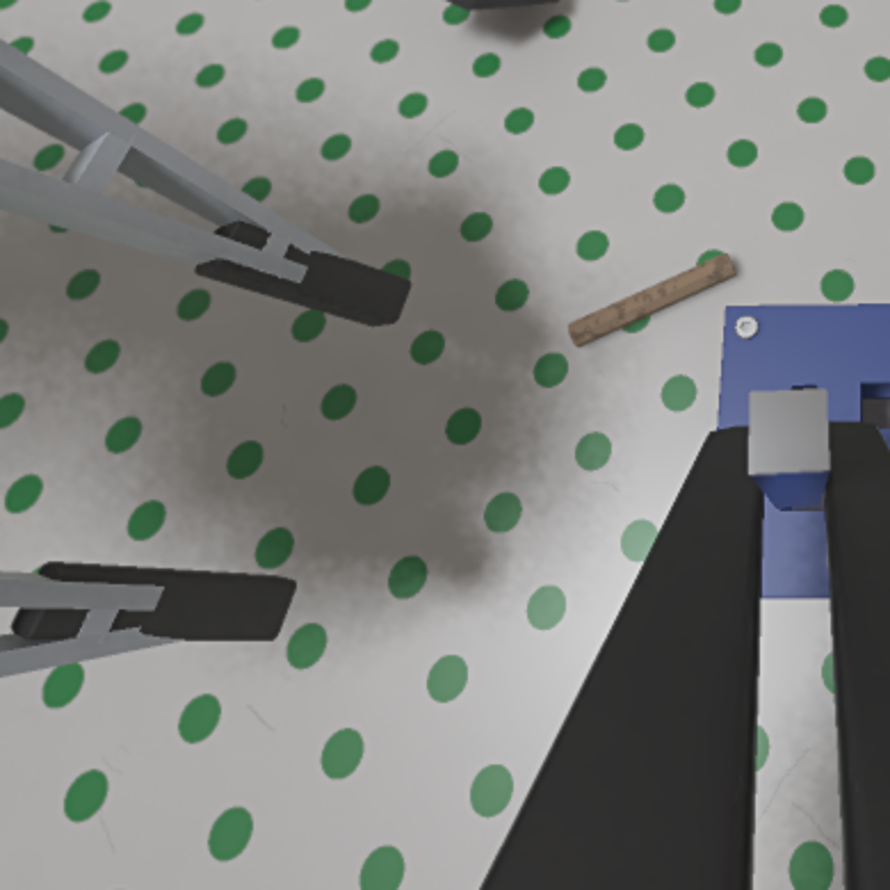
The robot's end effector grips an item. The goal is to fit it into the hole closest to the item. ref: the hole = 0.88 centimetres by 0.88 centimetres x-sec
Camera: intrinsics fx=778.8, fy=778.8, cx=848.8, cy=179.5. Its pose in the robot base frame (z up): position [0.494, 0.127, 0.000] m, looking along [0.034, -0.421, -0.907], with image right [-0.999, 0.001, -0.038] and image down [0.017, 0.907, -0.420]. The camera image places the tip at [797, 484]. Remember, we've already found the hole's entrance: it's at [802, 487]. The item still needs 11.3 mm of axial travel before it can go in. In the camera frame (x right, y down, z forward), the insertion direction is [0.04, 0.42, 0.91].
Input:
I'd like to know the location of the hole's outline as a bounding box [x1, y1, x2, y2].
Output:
[780, 464, 823, 510]
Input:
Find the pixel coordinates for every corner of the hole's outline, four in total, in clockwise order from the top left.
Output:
[781, 465], [823, 464], [823, 510], [780, 510]
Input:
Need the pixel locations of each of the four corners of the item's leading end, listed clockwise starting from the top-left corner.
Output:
[775, 462], [818, 460], [819, 506], [776, 508]
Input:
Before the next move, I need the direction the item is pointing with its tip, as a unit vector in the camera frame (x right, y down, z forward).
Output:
[-0.05, 0.43, 0.90]
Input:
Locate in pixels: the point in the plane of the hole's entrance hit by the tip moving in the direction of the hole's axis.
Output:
[802, 487]
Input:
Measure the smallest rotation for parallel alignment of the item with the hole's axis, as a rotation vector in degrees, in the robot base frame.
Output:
[0, 5, 0]
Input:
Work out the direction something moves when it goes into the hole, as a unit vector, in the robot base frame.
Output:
[0.00, 0.00, -1.00]
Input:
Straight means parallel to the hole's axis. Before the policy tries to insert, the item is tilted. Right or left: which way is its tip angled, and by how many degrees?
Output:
Left, 5 degrees
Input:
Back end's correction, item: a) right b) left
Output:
b
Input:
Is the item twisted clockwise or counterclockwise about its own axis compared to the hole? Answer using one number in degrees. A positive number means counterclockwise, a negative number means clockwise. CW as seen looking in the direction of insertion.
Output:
3
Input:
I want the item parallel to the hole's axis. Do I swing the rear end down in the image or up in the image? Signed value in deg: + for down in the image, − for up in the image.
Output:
0
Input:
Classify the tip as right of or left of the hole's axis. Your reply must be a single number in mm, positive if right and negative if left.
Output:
0.1
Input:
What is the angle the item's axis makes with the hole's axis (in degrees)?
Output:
5
